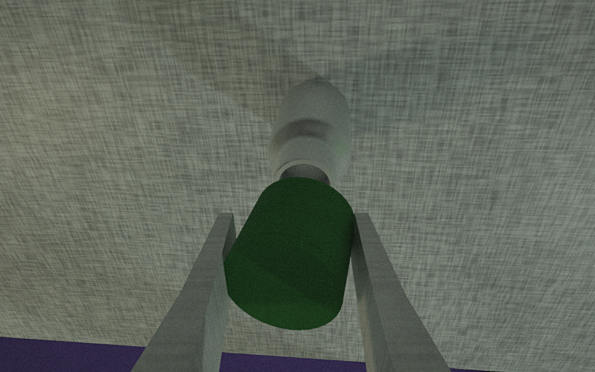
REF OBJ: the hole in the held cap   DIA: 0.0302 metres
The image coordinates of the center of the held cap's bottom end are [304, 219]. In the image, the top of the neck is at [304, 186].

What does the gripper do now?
Tilt the held cap's back end 8° to the right, pivoting on its leading end. Move the held cap 2 mm to the left and 13 mm further from the camera. Then push it straight on.
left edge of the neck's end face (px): [273, 182]
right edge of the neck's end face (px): [334, 190]
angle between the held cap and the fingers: 13°
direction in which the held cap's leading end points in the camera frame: [0.23, -0.55, 0.81]
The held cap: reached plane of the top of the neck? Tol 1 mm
no
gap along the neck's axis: 39 mm
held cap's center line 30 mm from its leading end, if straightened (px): [296, 288]
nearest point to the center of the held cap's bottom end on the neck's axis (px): [295, 247]
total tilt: 8°
